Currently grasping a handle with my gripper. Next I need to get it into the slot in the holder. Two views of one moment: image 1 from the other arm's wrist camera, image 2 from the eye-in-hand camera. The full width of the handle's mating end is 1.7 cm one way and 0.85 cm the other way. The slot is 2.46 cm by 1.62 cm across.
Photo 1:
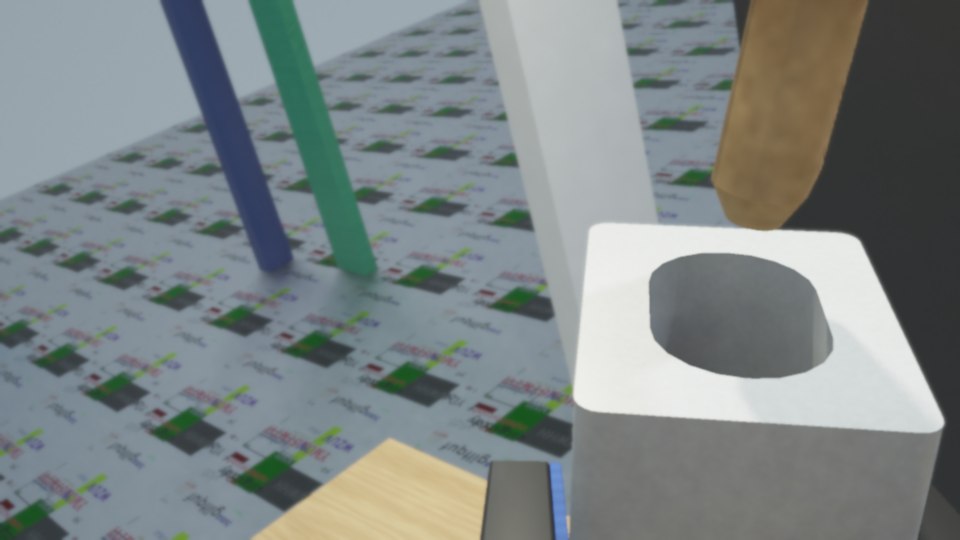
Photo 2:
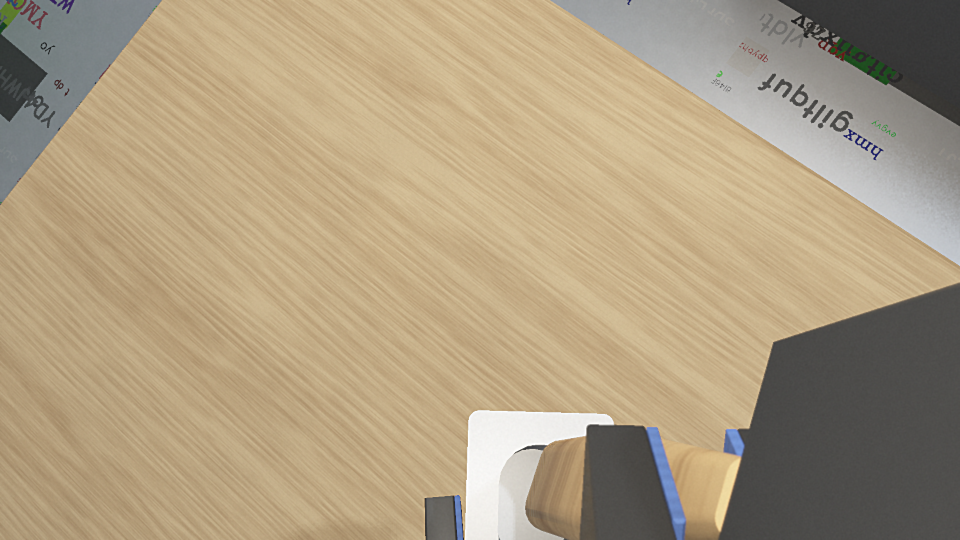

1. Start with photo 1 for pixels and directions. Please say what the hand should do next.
Swing the handle's back end 7 degrees left, pivoting on its leading end. Turn it 18 degrees counterclockwise, as seen from its back end. Move the handle 5 mm to the near side. Then slide it straight in.
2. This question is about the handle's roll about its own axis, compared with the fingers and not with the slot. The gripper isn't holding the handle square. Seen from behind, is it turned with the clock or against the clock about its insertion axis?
It's turned with the clock.
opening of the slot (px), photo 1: (735, 308)
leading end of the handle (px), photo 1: (758, 210)
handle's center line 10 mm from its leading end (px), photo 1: (783, 109)
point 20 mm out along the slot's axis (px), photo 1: (759, 102)
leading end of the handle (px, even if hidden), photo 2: (551, 485)
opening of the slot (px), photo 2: (539, 508)
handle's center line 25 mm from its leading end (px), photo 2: (578, 487)
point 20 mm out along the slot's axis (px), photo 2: (545, 511)
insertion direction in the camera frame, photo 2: [0.01, 0.20, 0.98]
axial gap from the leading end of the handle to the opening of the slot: 8 mm
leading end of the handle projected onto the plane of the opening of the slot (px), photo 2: (548, 484)
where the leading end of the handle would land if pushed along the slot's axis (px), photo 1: (749, 287)
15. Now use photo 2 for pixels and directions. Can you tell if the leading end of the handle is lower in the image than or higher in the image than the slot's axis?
higher
